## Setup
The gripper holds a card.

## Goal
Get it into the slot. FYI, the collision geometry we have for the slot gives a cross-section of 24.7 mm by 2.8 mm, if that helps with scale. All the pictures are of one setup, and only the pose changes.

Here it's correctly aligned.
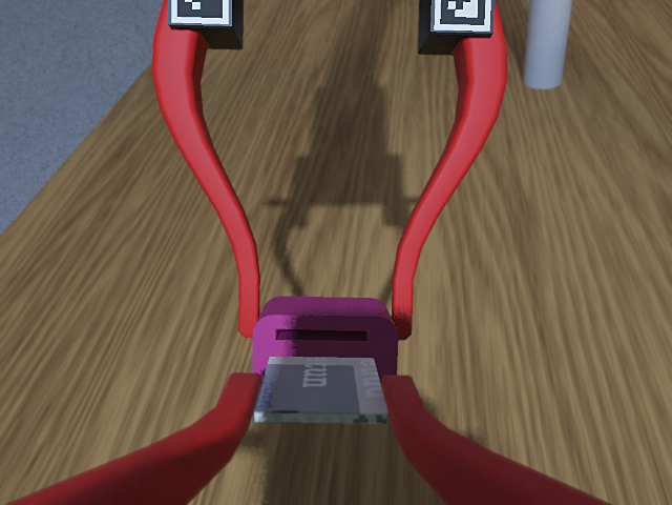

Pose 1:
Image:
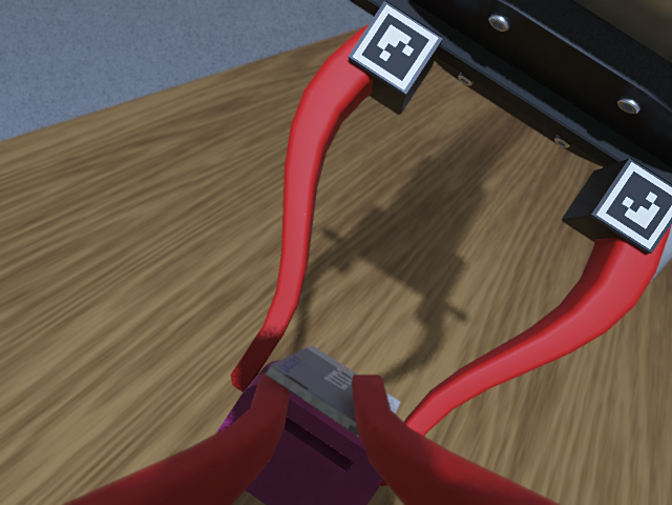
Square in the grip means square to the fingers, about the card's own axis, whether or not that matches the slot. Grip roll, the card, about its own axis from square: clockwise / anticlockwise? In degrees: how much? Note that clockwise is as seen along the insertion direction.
clockwise, 30°
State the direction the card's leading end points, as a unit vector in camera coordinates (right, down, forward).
[0.20, 0.04, 0.98]
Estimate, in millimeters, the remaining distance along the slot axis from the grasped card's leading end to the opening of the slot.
2 mm
